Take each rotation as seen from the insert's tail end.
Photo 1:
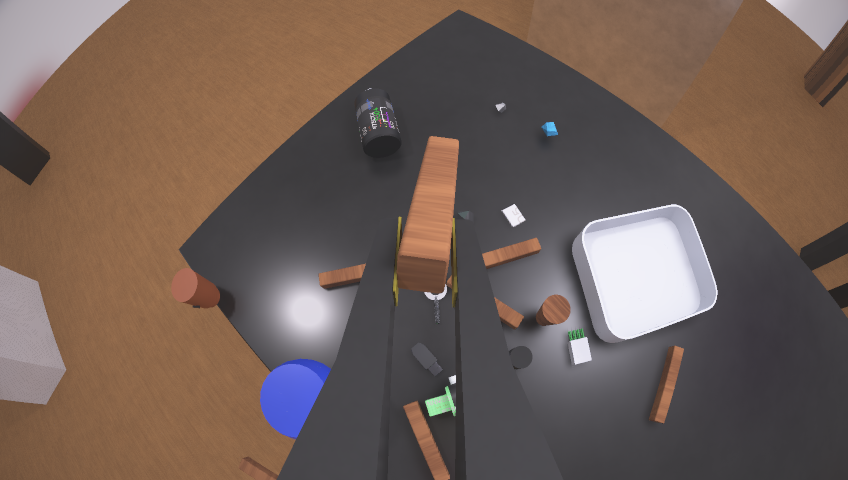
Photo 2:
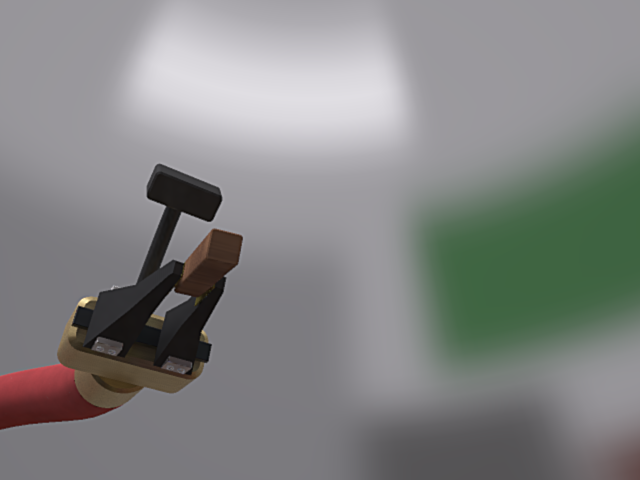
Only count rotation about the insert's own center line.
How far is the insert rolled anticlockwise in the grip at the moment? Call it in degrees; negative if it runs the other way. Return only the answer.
-4.2
